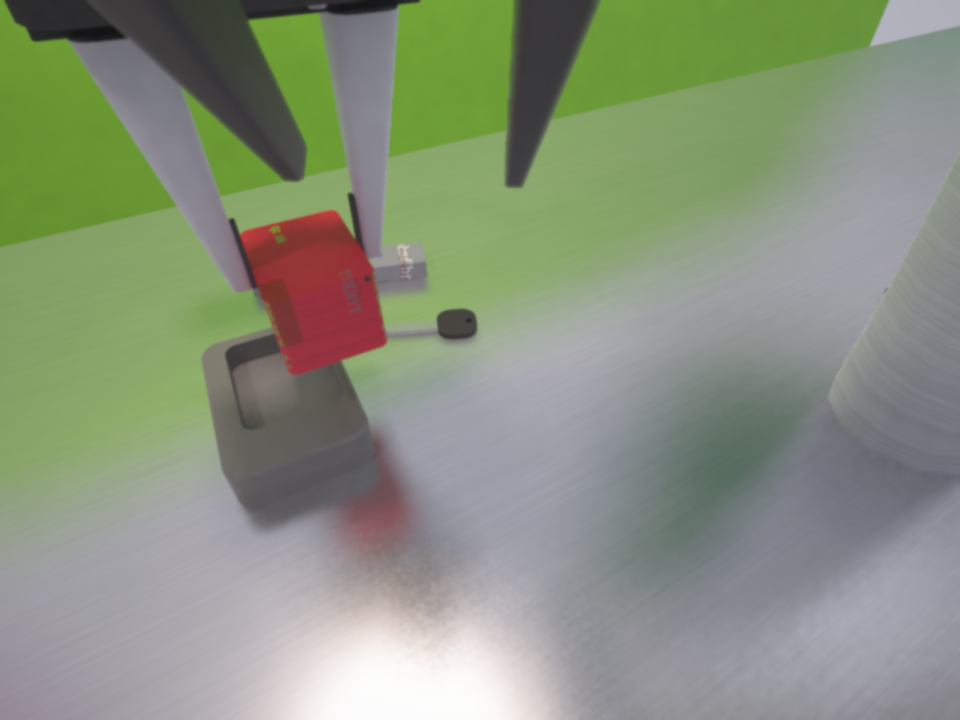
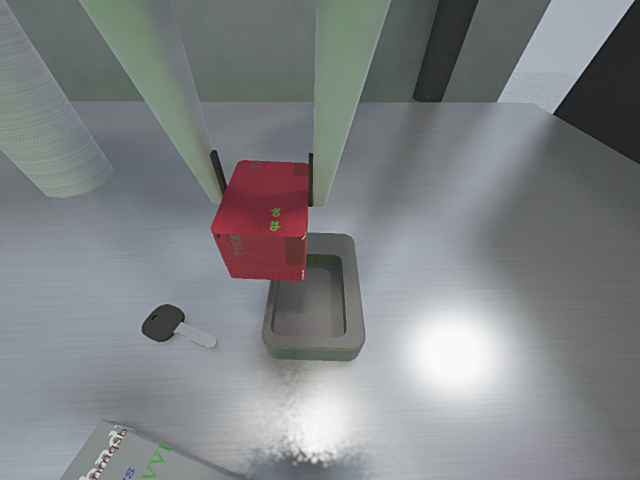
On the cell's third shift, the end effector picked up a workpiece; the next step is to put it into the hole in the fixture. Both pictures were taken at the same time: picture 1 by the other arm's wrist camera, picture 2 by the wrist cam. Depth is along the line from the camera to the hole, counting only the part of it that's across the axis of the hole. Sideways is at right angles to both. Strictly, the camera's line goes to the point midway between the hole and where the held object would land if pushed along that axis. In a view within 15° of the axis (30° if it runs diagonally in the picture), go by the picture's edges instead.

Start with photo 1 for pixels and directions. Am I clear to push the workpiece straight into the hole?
Not yet. Shift the workpiece 24 mm left and 13 mm farther from the camera. Then guide it straight in.
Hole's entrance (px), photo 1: (282, 372)
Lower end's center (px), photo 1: (323, 321)
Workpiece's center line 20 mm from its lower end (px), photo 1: (313, 283)
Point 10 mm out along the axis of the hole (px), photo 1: (276, 357)
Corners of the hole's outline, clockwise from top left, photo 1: (223, 348), (313, 322), (346, 398), (243, 433)
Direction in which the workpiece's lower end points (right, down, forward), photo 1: [0.02, 0.74, 0.67]
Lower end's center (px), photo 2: (273, 239)
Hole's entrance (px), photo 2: (310, 290)
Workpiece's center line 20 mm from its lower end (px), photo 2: (270, 215)
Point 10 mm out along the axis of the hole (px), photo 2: (310, 282)
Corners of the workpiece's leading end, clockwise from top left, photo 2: (248, 206), (308, 209), (304, 281), (227, 278)
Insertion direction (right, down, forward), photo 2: [-0.02, 0.67, 0.74]
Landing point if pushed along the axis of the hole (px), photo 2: (278, 270)
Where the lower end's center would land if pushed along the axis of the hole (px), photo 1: (337, 376)
